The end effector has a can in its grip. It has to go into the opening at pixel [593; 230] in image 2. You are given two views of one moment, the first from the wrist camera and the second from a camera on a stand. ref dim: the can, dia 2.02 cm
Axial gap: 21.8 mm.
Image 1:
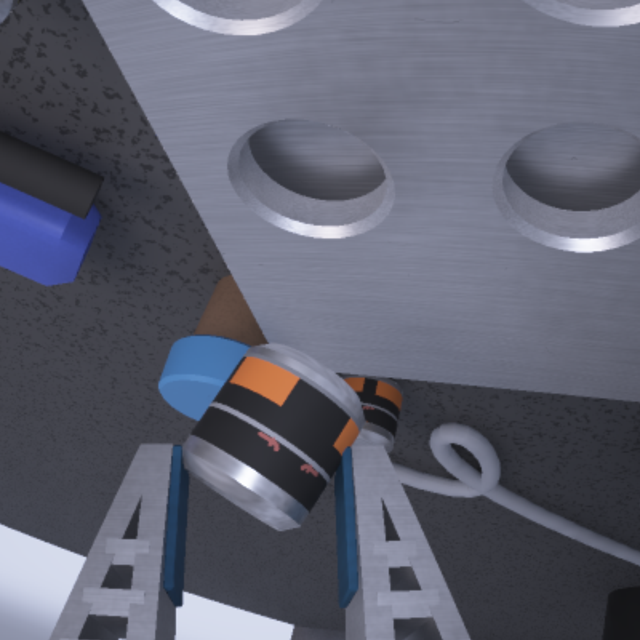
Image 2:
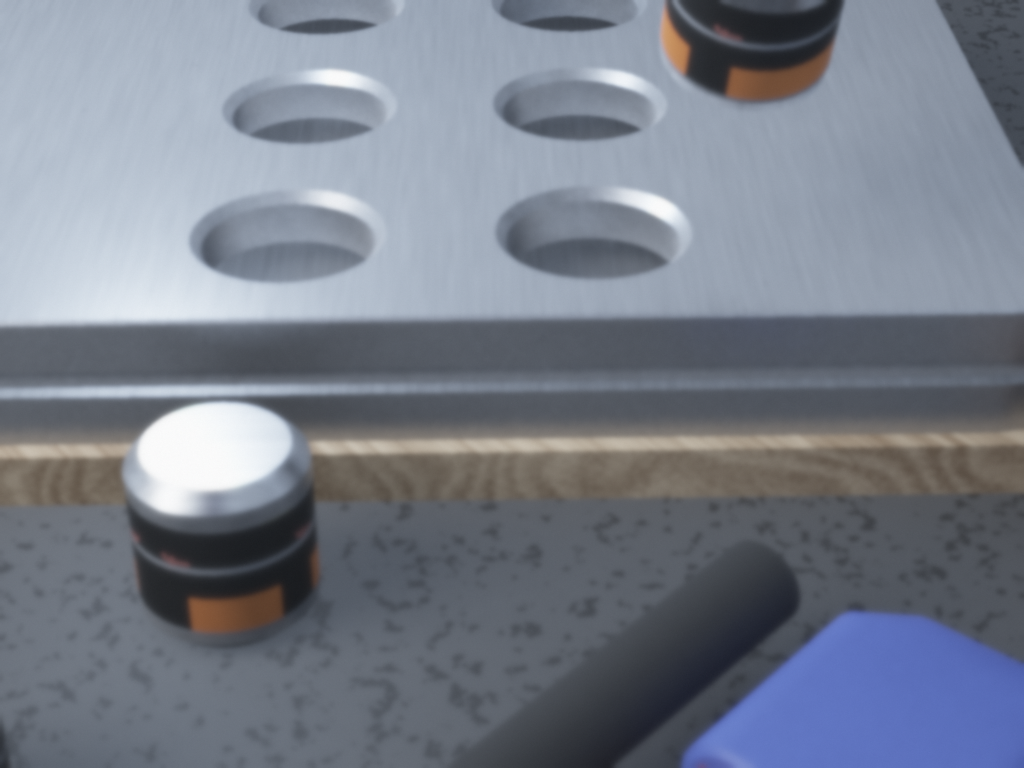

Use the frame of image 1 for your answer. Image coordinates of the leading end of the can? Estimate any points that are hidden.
(313, 376)
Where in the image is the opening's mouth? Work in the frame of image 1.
(309, 183)
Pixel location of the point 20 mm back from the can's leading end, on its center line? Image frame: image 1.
(237, 491)
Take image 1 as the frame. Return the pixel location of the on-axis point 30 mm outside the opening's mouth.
(256, 365)
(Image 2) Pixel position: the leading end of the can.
(742, 62)
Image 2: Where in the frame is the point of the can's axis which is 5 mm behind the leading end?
(748, 31)
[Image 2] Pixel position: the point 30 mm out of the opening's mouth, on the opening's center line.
(597, 3)
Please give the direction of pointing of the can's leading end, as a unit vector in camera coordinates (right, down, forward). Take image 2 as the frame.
[-0.05, 0.60, 0.80]
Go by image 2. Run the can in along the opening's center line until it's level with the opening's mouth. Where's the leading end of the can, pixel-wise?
(732, 224)
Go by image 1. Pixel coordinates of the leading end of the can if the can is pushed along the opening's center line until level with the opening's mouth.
(341, 259)
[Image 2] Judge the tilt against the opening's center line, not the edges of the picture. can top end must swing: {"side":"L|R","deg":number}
{"side":"L","deg":5}
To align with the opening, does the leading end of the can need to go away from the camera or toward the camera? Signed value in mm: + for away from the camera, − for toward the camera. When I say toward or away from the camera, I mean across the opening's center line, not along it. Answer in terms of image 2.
-2.9
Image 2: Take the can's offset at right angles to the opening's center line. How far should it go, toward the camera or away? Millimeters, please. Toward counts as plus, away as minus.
+2.9 mm
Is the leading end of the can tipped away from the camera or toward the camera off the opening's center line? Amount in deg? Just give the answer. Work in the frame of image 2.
Away, 20°
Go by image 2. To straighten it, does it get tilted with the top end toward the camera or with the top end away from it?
Top away
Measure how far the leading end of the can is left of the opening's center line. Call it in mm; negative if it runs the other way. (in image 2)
-17.3
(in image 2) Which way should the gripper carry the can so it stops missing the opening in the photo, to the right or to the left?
It should carry it to the left.
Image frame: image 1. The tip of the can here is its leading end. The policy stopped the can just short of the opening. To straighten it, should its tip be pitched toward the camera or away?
Its tip should be pitched away from the camera.
